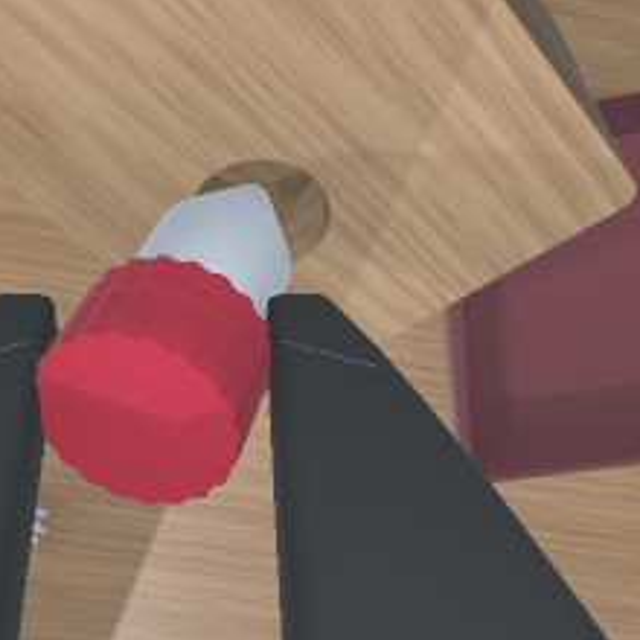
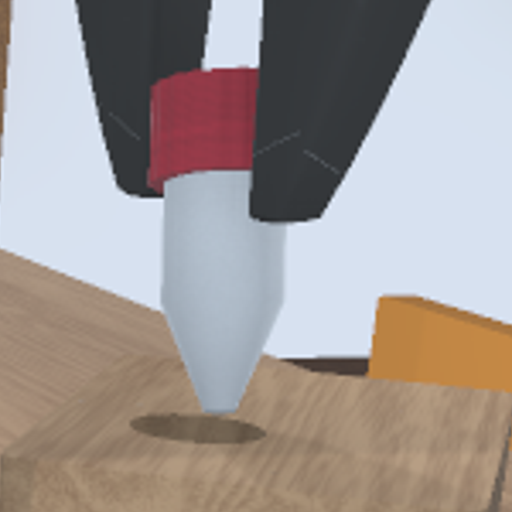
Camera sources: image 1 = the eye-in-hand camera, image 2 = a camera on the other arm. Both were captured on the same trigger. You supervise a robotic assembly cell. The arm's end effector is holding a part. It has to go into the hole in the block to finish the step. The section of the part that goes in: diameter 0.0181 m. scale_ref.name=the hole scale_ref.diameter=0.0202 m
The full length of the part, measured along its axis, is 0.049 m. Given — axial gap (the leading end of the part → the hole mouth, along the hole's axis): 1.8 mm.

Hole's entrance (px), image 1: [259, 218]
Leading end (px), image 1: [253, 198]
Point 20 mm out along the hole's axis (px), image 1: [265, 314]
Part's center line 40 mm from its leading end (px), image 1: [160, 371]
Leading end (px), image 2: [219, 412]
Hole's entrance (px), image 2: [197, 428]
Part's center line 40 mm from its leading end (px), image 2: [226, 146]
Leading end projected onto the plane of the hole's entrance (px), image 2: [218, 424]
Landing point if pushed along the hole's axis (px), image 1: [252, 190]

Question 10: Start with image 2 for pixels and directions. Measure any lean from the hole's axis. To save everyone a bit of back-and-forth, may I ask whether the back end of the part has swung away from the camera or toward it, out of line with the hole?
Away

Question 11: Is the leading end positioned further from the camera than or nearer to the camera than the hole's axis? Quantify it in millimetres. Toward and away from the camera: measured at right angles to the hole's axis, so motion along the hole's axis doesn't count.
Further, 4.1 mm

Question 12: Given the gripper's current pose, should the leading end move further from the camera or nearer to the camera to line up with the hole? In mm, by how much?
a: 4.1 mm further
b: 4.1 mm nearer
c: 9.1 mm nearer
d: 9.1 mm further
b

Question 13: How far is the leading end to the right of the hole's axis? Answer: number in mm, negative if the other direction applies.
3.0

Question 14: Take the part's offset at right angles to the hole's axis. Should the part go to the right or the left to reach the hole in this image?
The left

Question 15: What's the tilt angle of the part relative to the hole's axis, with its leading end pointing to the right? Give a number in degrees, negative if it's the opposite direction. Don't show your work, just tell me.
5

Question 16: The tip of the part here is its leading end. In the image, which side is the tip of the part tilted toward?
Right
